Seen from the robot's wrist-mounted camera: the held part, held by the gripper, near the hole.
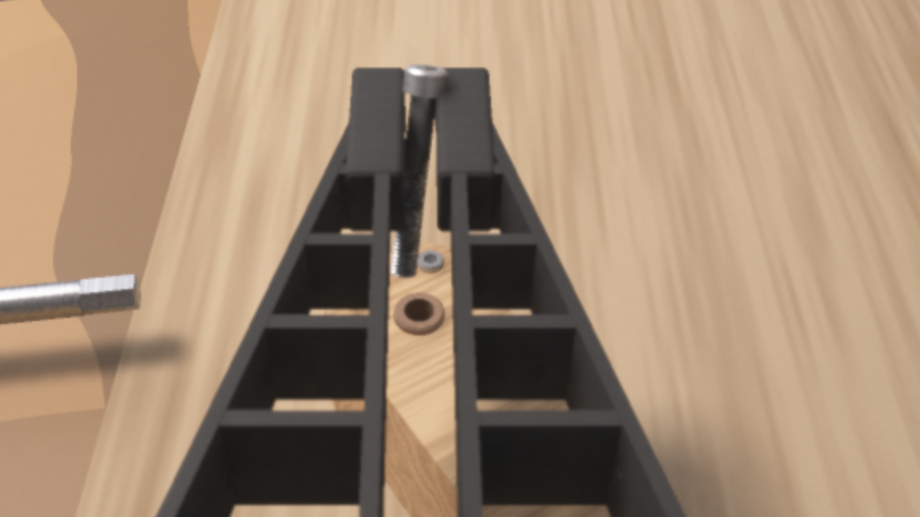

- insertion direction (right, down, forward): [0.00, 0.76, 0.65]
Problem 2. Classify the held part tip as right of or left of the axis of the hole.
left
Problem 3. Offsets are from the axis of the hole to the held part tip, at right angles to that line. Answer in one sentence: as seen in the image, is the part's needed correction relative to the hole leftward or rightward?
Its needed correction is rightward.
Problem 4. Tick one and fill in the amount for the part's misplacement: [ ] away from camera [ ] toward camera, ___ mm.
Toward camera, 7.4 mm
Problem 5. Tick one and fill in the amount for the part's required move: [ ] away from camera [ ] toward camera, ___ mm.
Away from camera, 7.4 mm
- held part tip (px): (403, 273)
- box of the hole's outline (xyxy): [403, 298, 434, 321]
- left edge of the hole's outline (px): (403, 310)
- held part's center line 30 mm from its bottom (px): (425, 80)
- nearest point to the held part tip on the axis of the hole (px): (419, 238)
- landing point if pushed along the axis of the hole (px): (404, 345)
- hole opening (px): (419, 310)
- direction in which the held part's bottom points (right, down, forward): [-0.11, 0.96, 0.26]
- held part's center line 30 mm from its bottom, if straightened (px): (401, 120)
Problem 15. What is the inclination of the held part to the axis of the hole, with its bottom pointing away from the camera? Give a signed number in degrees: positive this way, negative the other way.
-25
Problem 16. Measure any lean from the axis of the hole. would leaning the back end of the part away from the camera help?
no
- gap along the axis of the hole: 16.9 mm
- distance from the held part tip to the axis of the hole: 7.7 mm
